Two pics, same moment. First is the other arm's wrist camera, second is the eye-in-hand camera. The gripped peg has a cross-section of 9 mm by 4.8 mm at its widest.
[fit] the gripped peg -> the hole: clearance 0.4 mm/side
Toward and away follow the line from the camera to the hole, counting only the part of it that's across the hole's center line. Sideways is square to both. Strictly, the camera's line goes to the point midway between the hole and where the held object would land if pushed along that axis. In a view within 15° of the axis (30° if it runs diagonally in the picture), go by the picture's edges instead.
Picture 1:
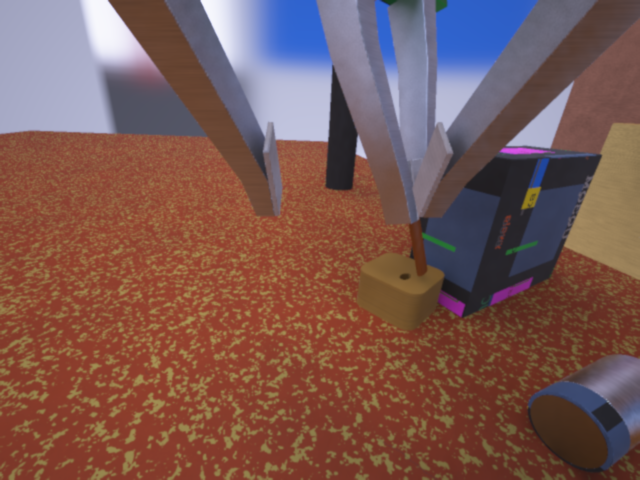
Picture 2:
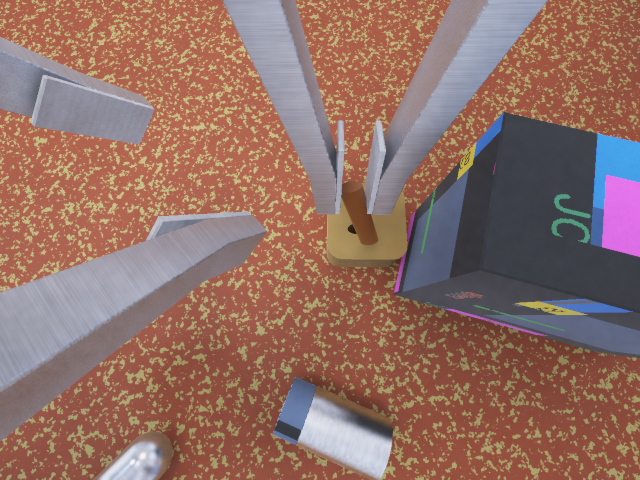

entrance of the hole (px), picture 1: (405, 276)
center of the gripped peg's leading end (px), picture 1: (422, 271)
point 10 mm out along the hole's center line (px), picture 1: (408, 261)
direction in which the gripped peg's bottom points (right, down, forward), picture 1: [0.29, 0.85, 0.45]
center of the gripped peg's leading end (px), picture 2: (369, 240)
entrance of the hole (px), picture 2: (357, 228)
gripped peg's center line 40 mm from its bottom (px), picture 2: (353, 195)
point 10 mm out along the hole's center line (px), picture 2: (359, 223)
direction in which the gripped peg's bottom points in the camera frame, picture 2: [0.29, 0.42, 0.86]
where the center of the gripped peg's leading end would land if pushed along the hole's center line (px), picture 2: (367, 242)
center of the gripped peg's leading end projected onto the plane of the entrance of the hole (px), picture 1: (420, 278)
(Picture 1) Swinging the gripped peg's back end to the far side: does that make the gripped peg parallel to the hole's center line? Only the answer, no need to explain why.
yes
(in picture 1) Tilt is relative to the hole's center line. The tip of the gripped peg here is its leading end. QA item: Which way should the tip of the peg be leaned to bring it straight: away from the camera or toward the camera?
The tip should be leaned 11° toward the camera.
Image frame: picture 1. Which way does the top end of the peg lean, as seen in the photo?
Left
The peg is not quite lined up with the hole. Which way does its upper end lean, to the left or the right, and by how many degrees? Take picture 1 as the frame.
To the left, 17°
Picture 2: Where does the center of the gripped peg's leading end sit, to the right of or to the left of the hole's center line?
right
